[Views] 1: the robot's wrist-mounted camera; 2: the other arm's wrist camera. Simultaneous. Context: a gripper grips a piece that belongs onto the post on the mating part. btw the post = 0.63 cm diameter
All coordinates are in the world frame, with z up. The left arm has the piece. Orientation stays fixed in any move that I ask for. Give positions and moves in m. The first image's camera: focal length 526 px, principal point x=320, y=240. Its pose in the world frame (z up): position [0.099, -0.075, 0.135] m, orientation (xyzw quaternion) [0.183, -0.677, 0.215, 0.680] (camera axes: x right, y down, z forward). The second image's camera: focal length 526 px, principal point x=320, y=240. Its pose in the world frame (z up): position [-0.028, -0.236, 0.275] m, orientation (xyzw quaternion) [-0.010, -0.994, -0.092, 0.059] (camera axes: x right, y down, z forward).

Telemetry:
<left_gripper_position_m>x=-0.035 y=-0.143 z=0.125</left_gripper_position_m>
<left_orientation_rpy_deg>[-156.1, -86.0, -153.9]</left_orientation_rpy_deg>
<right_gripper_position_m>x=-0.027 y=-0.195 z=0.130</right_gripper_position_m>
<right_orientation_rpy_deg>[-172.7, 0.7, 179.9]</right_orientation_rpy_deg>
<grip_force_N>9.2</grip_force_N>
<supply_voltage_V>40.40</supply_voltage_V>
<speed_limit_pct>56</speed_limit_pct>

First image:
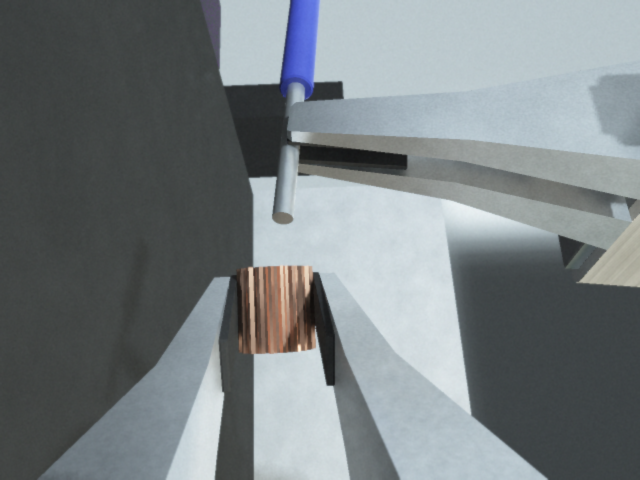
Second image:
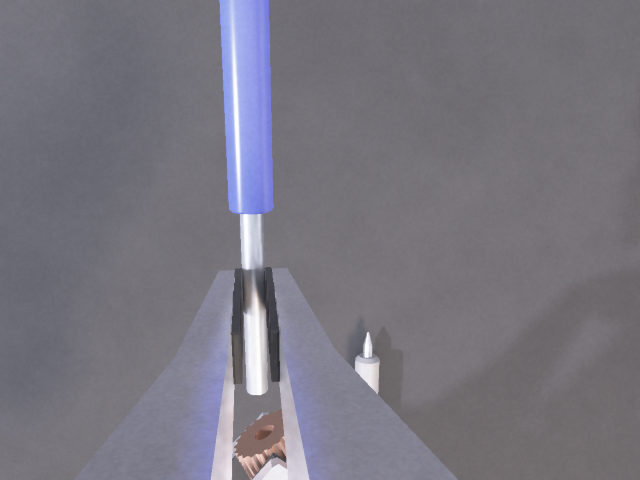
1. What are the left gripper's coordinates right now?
x=-0.035 y=-0.143 z=0.125
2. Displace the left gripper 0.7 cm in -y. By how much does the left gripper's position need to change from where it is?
x=0.000 y=-0.007 z=0.000
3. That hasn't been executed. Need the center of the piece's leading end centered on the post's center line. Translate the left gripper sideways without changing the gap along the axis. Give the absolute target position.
x=-0.033 y=-0.143 z=0.126
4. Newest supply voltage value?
40.40 V
